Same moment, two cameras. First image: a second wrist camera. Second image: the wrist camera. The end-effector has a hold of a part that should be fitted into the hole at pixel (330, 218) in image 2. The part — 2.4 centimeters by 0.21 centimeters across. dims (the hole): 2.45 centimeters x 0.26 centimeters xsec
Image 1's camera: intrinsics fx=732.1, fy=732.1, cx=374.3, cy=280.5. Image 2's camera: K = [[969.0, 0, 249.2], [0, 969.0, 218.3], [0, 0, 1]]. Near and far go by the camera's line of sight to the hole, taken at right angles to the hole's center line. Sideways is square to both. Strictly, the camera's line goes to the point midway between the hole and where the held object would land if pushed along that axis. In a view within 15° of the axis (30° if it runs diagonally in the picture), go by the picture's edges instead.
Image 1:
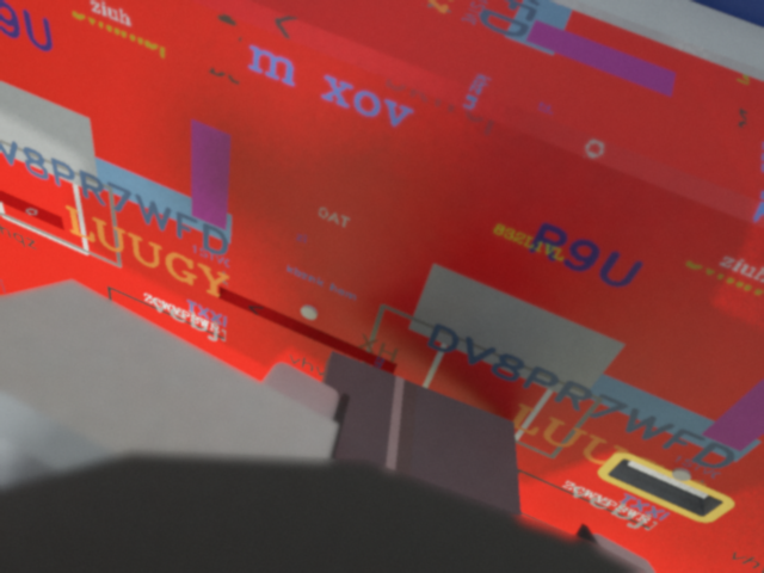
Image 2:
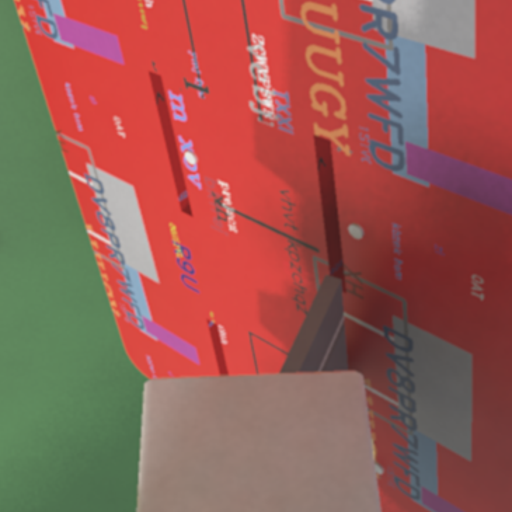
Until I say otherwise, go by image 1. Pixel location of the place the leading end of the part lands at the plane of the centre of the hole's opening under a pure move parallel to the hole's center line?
(427, 377)

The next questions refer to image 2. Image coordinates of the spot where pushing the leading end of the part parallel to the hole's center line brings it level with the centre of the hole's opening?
(349, 315)

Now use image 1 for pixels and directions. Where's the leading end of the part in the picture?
(421, 391)

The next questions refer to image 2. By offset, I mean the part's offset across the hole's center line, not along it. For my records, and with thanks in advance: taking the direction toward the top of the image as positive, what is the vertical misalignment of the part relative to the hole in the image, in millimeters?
-10.7 mm

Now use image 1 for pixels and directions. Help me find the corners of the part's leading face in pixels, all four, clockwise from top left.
(332, 349), (514, 421), (505, 432), (325, 361)

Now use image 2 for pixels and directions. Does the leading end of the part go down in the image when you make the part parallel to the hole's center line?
Yes

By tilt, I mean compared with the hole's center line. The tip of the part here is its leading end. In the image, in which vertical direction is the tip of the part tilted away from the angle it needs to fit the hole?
Up

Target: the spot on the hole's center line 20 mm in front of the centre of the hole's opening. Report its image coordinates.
(220, 313)

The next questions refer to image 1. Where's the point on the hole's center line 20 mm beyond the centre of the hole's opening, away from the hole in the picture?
(228, 463)

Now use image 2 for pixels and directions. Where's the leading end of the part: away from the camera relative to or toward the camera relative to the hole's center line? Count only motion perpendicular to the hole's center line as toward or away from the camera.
Away

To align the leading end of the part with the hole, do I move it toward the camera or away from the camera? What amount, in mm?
Toward, 12.2 mm

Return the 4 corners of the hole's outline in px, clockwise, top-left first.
(313, 133), (330, 140), (346, 293), (331, 286)

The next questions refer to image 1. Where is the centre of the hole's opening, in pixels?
(306, 330)

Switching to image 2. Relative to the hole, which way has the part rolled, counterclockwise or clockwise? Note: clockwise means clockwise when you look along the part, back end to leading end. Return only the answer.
Clockwise

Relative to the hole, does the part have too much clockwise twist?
Yes.

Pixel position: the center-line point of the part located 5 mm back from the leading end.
(324, 356)

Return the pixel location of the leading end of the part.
(338, 325)

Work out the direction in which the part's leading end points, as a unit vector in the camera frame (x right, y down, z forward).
[0.41, -0.76, 0.51]

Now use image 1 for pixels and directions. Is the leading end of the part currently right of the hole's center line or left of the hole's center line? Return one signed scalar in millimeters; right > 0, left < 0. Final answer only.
16.0
